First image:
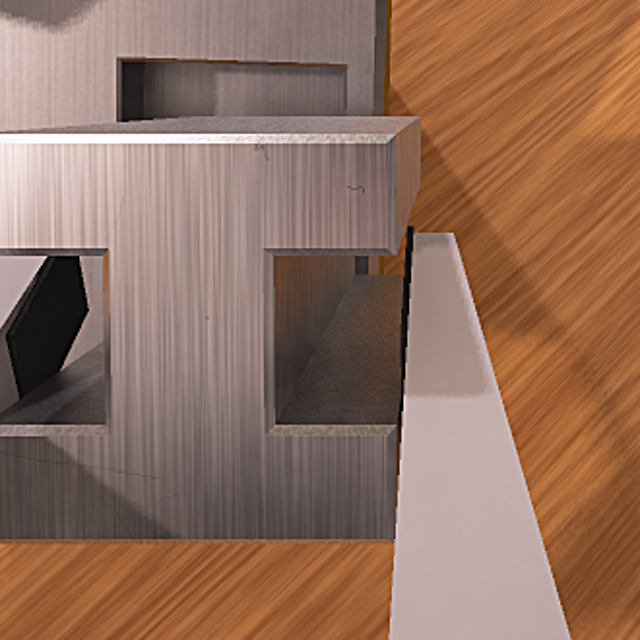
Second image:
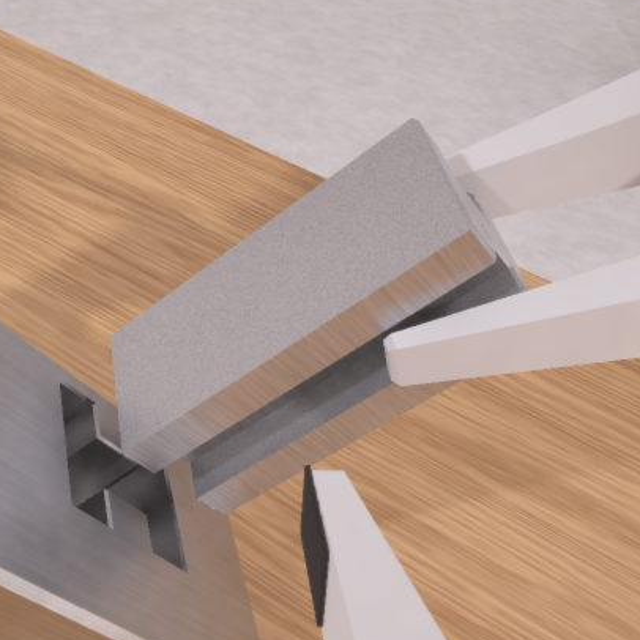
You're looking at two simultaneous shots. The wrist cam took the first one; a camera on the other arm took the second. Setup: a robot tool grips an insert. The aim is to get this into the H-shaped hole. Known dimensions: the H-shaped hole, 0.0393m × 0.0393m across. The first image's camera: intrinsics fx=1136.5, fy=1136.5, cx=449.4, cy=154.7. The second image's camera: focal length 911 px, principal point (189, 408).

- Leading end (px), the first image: (309, 228)
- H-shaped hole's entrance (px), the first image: (231, 174)
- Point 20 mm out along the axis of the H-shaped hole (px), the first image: (216, 186)
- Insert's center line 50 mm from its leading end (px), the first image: (261, 273)
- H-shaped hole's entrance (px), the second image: (123, 474)
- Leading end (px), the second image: (164, 427)
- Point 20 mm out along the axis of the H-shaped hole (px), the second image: (186, 432)
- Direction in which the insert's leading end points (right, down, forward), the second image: [-0.76, 0.49, 0.42]
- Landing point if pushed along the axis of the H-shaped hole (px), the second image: (137, 446)
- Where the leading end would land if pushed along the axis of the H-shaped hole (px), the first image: (311, 220)

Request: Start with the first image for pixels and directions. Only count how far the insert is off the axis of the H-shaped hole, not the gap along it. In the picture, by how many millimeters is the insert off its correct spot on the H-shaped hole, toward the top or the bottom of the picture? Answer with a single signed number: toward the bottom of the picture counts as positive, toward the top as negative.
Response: +8.5 mm

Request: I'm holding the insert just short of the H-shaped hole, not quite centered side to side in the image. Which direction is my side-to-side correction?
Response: Leftward.

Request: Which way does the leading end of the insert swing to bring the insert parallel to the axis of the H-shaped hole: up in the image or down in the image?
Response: Up

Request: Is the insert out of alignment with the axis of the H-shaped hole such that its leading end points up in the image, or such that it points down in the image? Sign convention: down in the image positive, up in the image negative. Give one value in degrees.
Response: 2

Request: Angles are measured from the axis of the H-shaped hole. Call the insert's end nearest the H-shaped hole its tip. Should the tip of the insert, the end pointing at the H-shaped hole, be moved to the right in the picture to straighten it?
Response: No

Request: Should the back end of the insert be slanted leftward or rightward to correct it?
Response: It should be slanted rightward.

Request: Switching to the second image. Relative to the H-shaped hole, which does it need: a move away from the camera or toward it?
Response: toward
